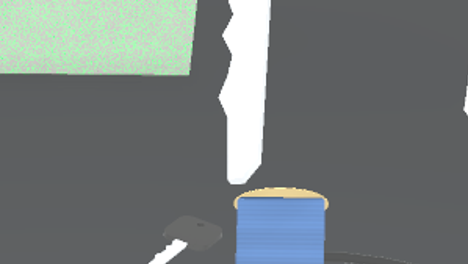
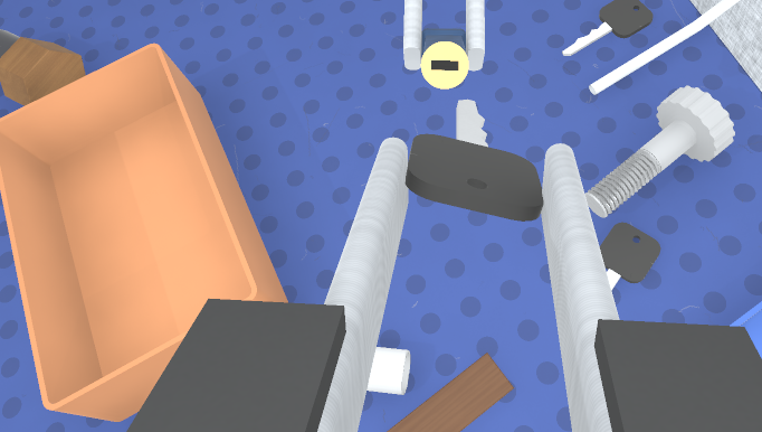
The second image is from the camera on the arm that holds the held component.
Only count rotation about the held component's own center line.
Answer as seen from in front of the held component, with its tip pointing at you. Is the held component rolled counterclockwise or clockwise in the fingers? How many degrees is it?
13° counterclockwise
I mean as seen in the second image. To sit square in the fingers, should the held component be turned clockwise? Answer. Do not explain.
No
